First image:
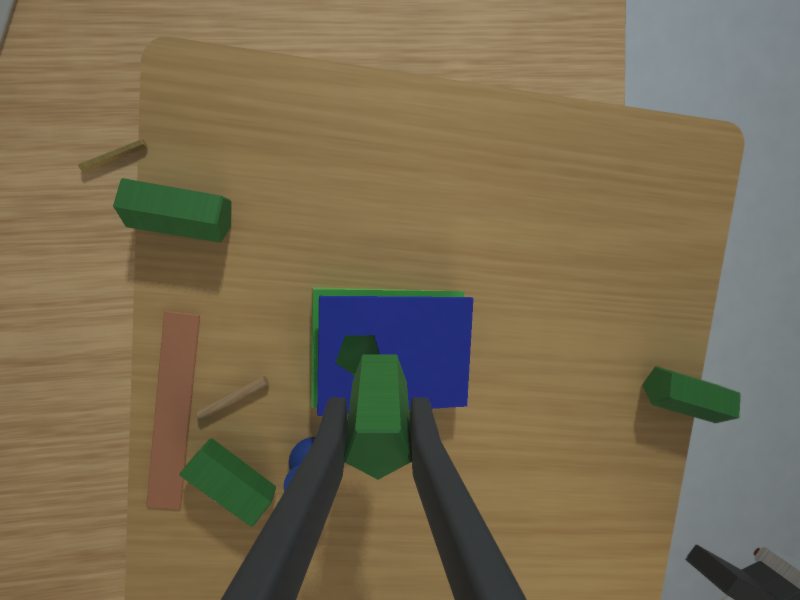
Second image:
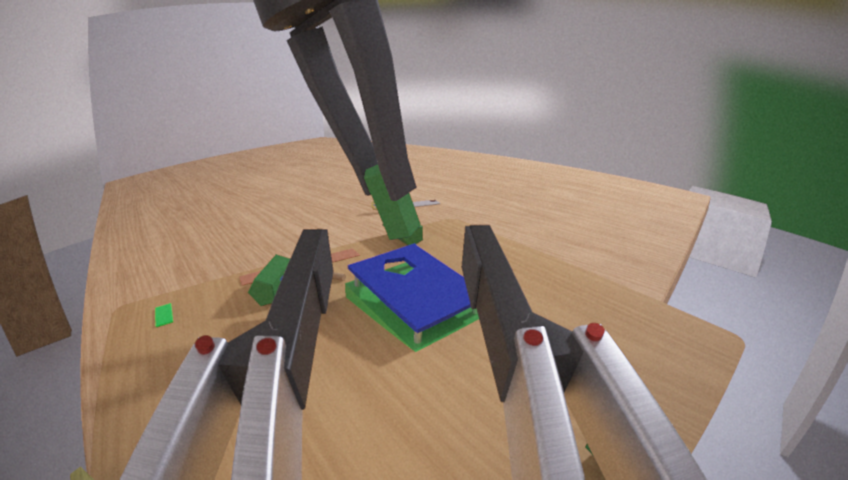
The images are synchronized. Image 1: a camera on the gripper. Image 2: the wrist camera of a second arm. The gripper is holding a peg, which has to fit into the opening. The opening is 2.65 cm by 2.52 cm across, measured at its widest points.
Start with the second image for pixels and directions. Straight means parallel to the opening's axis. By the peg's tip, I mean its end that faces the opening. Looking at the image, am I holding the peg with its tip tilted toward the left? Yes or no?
No
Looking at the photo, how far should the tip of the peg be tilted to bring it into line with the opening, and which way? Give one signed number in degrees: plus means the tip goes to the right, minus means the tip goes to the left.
-21.4°
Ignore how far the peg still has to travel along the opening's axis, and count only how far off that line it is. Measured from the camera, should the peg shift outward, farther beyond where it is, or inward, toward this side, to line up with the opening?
Outward
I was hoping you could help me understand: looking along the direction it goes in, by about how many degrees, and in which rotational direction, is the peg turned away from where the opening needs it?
3.5° counterclockwise
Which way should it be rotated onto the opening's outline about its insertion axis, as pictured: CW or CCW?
CW
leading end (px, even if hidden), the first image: x=379, y=373
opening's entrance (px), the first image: x=359, y=355
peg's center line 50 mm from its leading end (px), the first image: x=378, y=452
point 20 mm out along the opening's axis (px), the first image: x=365, y=365
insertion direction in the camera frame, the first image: [-0.25, -0.12, 0.96]
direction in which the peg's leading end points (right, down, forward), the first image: [-0.02, -0.41, 0.91]
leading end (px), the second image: x=403, y=231
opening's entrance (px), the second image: x=398, y=265
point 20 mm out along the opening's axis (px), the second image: x=399, y=242
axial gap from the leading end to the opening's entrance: 0.0321 m
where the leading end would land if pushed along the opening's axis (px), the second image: x=401, y=268
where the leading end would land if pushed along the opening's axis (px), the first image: x=367, y=356
